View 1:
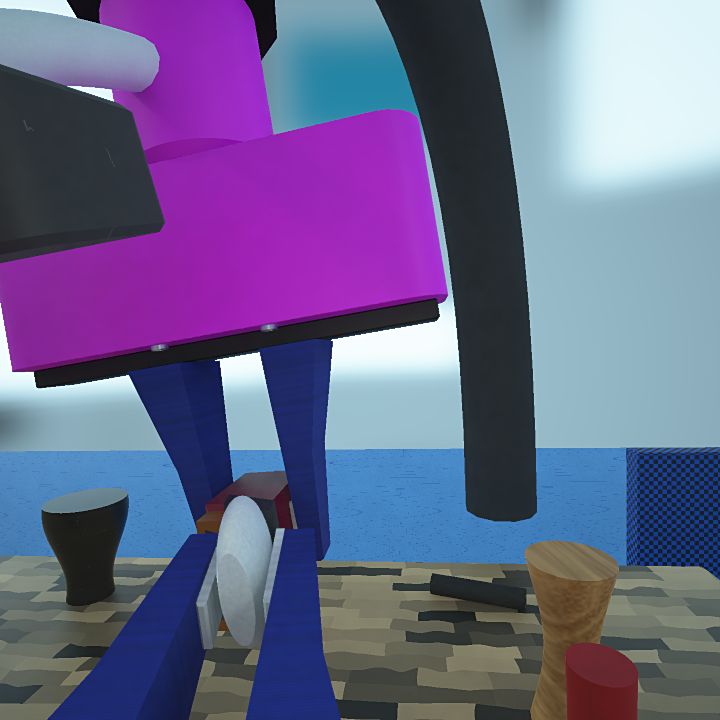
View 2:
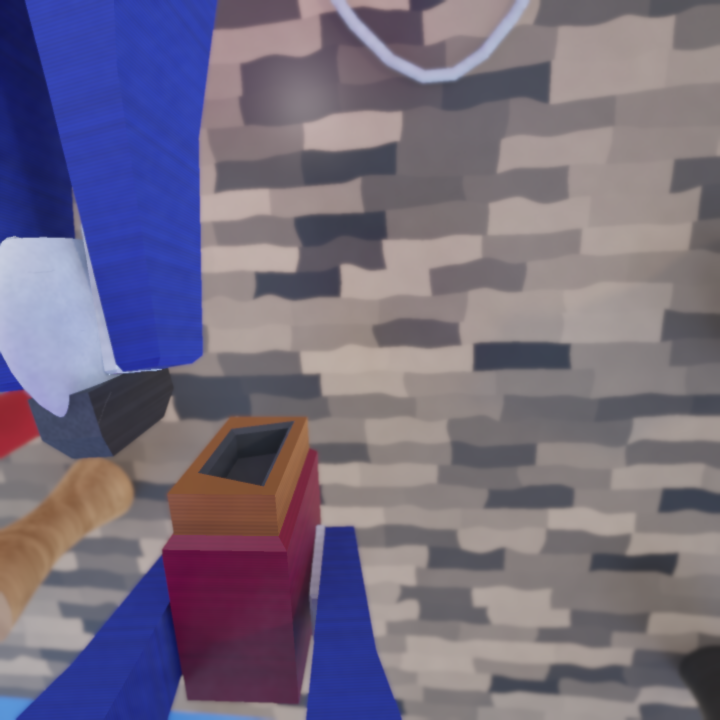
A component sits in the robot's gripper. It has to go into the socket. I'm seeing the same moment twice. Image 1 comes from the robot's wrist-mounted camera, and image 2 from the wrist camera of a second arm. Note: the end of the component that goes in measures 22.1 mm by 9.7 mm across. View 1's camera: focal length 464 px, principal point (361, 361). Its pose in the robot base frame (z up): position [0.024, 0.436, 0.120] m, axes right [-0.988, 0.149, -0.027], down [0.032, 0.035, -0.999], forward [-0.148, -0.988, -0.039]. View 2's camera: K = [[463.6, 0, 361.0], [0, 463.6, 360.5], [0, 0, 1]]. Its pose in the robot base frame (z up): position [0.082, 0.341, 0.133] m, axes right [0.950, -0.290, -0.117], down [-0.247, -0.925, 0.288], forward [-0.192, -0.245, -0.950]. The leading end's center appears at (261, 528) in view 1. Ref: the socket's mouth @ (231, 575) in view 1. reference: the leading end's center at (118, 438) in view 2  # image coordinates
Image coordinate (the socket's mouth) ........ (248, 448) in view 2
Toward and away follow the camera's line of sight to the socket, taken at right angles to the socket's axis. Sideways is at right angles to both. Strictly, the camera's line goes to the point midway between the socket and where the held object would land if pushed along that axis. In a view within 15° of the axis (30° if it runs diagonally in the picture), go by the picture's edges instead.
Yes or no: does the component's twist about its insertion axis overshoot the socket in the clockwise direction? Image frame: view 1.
No
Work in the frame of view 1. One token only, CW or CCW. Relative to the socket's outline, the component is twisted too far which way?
CCW
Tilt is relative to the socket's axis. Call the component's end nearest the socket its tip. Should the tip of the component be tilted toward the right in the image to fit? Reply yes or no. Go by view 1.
yes
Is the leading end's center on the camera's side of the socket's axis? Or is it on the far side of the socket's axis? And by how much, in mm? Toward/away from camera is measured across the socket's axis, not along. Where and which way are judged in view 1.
Camera's side, 21.1 mm
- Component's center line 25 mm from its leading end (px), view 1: (240, 590)
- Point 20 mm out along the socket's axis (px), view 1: (195, 621)
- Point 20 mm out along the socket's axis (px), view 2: (238, 342)
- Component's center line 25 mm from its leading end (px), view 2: (64, 265)
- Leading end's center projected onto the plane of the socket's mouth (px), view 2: (129, 498)
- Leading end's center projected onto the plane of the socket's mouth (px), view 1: (274, 513)
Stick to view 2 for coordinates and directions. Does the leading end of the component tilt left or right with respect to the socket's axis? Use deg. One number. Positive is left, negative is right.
-7
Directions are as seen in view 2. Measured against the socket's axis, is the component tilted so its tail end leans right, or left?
Left
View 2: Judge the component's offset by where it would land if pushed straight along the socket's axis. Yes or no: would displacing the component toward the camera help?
No
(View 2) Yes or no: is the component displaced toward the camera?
Yes
